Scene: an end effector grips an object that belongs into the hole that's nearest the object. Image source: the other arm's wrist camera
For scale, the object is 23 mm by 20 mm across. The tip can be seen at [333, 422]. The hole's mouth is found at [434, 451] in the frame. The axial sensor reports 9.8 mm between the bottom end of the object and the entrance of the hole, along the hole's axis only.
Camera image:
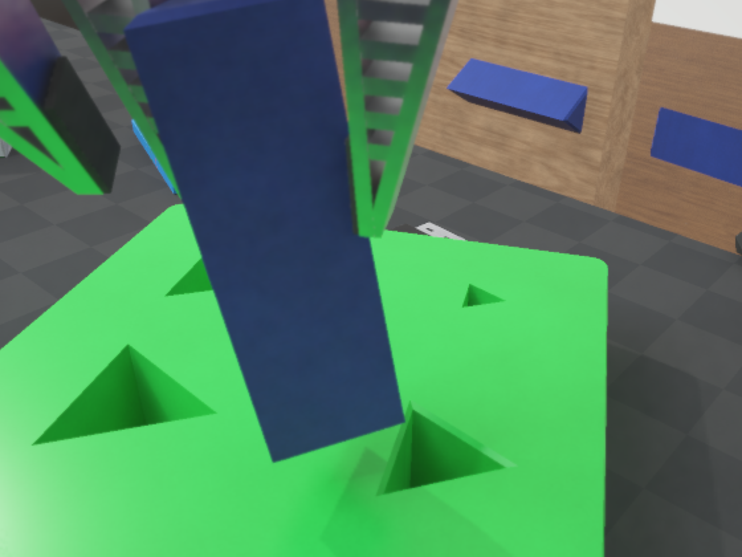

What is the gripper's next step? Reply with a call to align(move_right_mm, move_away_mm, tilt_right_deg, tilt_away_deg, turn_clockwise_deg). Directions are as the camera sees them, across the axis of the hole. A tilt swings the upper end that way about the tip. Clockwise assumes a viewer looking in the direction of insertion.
align(18.4, 3.0, 9, 1, -1)
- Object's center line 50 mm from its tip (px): [261, 154]
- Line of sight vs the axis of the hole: 46.3°
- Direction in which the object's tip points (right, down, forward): [0.12, 0.81, 0.57]
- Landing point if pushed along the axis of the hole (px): [335, 462]
